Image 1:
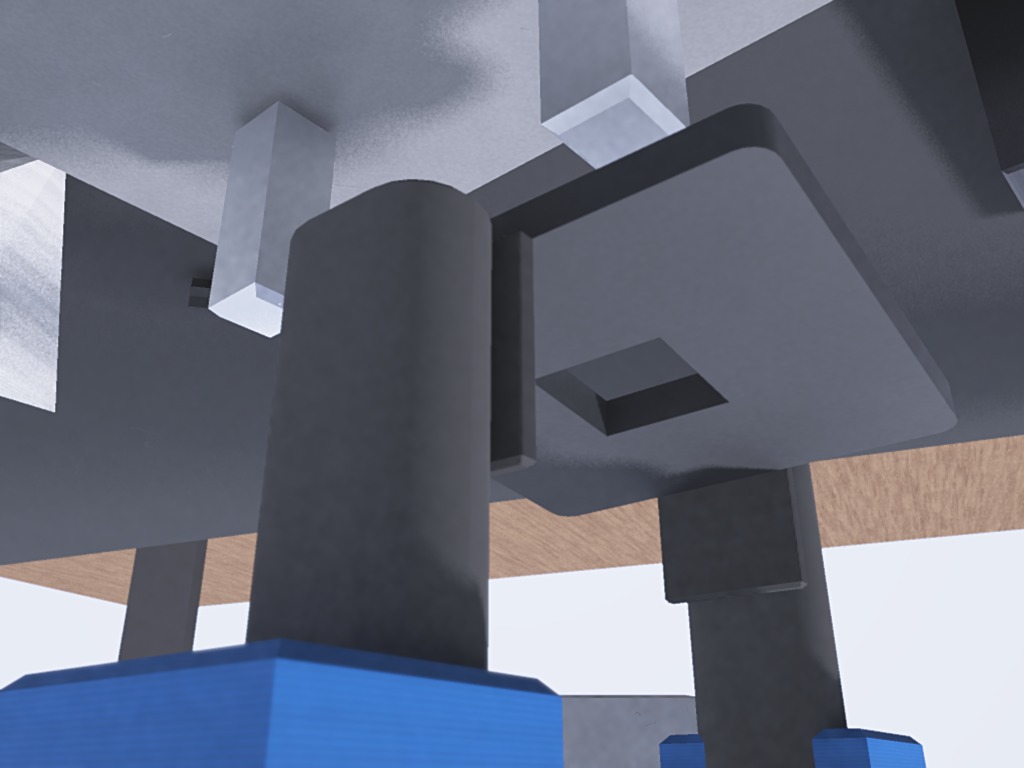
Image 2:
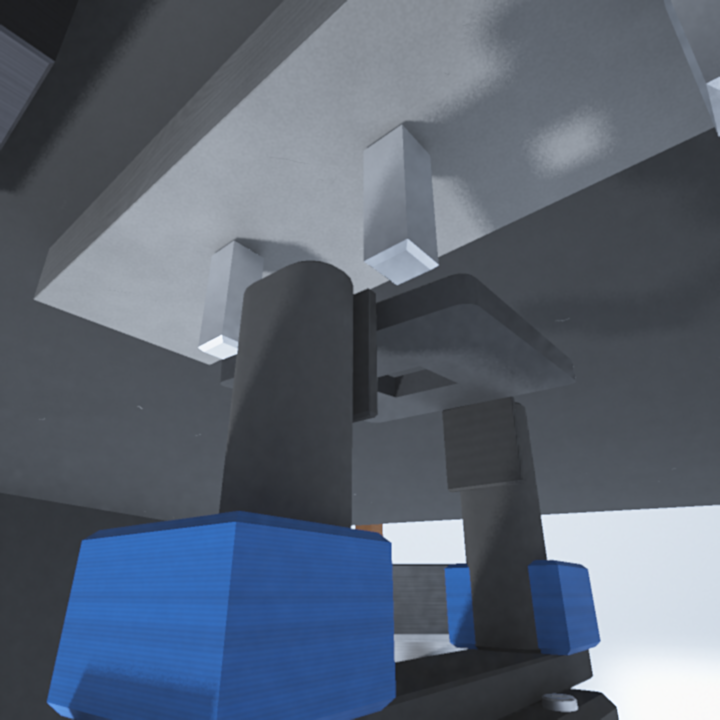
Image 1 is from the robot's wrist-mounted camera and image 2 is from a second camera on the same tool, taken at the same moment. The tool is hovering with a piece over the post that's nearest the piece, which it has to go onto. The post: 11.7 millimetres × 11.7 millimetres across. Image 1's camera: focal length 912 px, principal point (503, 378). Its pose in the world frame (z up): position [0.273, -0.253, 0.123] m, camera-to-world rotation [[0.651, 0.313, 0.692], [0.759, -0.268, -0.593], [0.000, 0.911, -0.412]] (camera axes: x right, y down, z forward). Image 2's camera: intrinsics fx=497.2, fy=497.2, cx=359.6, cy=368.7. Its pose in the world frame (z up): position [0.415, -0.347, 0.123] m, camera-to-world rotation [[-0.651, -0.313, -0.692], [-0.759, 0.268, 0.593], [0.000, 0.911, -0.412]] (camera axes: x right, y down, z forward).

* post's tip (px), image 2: (401, 268)
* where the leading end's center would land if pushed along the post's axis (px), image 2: (400, 257)
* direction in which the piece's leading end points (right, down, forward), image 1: [0.04, -0.86, 0.50]
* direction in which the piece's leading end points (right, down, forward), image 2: [-0.04, -0.95, 0.31]
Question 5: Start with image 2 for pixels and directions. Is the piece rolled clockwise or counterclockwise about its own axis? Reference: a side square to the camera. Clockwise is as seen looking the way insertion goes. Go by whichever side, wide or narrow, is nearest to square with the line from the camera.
counterclockwise
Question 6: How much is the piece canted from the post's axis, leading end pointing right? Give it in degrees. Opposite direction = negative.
-1.9
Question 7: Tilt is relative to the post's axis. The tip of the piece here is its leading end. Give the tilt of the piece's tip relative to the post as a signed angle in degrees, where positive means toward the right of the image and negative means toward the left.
-1.9°
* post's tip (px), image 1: (616, 138)
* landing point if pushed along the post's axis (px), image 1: (617, 160)
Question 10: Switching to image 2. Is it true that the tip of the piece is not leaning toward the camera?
No
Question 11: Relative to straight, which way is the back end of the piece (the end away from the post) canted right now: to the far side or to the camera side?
Far side
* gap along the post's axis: 0.024 m
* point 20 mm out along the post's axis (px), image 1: (627, 300)
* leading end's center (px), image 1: (629, 353)
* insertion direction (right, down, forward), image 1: [0.00, -0.91, 0.41]
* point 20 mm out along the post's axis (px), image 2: (405, 351)
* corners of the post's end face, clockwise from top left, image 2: (372, 267), (406, 249), (430, 269), (397, 285)
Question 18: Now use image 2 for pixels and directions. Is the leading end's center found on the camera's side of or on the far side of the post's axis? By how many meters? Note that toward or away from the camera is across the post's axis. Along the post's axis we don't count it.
0.004 m to the camera's side
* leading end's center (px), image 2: (404, 361)
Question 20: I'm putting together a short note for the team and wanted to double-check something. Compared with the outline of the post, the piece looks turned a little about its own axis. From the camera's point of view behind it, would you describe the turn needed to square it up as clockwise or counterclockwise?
Counterclockwise
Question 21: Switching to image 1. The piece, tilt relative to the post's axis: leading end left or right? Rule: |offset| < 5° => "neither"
neither
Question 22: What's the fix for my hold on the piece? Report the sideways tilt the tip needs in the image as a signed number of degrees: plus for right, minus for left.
-1.6°
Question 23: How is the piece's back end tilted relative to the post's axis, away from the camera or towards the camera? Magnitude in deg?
6.3° towards
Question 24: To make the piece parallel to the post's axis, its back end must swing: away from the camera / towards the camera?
away
